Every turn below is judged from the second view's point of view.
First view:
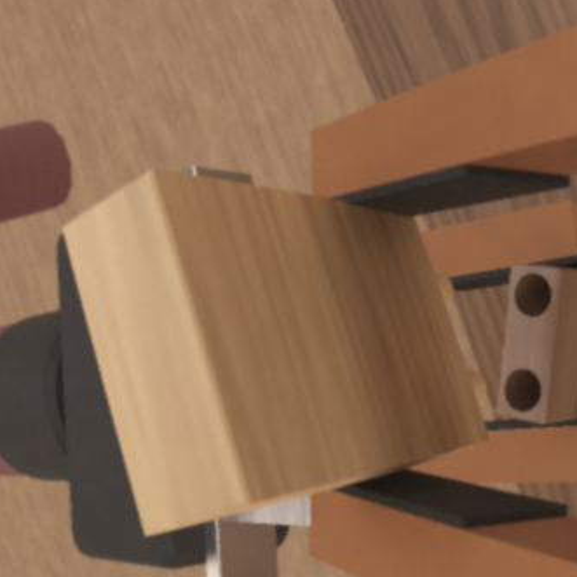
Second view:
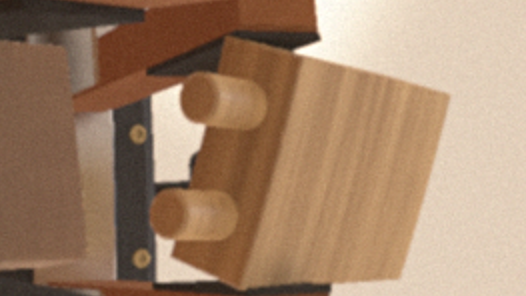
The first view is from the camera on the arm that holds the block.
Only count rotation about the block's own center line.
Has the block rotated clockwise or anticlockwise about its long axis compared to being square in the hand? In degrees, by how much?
Clockwise, 20 degrees
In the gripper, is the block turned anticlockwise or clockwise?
Clockwise
